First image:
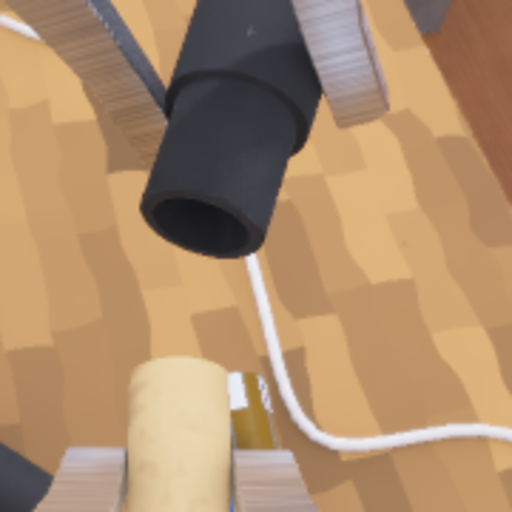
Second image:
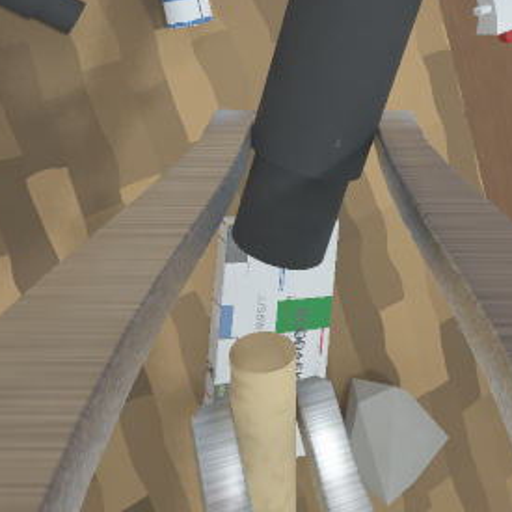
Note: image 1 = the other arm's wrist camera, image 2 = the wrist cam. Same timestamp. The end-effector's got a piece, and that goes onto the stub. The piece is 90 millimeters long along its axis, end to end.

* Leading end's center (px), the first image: [200, 226]
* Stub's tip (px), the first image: [179, 378]
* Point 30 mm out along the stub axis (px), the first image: [182, 166]
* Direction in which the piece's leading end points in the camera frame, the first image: [-0.29, 0.91, -0.30]
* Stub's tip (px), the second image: [263, 351]
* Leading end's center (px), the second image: [277, 244]
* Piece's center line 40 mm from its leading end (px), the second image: [348, 18]
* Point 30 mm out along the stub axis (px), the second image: [261, 189]
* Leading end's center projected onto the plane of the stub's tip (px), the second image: [277, 351]
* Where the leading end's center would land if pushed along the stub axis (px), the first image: [200, 374]
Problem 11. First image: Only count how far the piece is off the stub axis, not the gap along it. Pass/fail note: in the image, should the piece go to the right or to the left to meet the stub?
To the left
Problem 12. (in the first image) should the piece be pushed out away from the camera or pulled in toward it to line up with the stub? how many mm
pushed out away from the camera, 1.1 mm
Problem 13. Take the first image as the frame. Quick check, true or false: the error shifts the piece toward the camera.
True
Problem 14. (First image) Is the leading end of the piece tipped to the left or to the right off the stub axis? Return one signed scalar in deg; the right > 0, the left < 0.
-16
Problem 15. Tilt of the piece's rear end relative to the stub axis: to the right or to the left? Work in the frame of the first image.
Right
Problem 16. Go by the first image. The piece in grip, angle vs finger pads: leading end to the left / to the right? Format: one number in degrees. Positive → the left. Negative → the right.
+16
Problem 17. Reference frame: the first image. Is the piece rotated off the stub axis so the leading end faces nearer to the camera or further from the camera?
Further
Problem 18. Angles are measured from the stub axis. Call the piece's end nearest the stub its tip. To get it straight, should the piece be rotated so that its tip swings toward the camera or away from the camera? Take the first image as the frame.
Toward the camera
